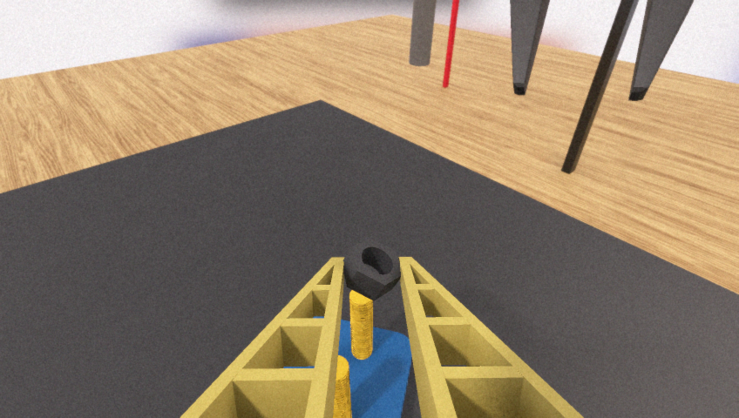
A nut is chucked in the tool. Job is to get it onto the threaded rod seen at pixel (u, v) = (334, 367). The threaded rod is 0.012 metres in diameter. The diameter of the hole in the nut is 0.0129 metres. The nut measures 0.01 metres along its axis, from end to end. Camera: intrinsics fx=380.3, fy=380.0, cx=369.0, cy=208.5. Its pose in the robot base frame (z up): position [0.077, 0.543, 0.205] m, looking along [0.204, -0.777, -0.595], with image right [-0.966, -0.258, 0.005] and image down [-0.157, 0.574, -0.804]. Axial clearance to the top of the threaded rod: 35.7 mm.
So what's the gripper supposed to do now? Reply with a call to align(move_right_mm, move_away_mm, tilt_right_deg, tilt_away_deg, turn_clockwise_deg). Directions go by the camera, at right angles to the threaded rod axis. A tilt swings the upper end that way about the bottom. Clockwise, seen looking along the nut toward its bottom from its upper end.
align(-14.1, -15.3, -23, 5, 0)

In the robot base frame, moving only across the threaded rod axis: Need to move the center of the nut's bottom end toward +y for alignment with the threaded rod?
Yes

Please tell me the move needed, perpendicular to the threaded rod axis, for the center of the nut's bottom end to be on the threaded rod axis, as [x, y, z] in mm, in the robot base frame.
[8.3, 19.1, 0.0]

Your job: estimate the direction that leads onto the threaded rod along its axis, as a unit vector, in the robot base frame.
[0.00, 0.00, -1.00]

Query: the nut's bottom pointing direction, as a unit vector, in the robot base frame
[0.40, 0.05, -0.92]
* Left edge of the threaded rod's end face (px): (320, 368)
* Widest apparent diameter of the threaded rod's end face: 29 px
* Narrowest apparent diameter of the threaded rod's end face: 26 px
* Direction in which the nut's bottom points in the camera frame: [-0.40, 0.70, 0.59]
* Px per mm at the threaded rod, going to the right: 2.5
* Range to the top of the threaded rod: 16.9 cm
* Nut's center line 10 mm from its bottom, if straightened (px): (366, 258)
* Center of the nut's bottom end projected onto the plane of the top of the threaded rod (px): (366, 333)
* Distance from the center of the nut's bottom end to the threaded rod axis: 20.8 mm
